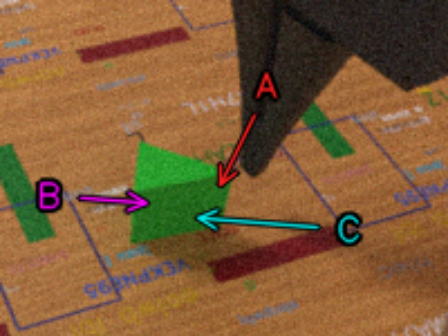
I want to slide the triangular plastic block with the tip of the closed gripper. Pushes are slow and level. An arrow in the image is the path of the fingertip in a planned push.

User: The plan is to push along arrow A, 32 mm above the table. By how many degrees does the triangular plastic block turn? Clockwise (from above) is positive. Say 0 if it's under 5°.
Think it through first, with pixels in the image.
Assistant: The push goes from (254, 114) to (220, 184).
In the image, it goes mostly down.
The center of mass is at (165, 195). Projected to the push's height, it's at (169, 174).
The push's line passes right of the center of mass.
Pushing down, right of the center of mass, turns it clockwise.
Answer: 20
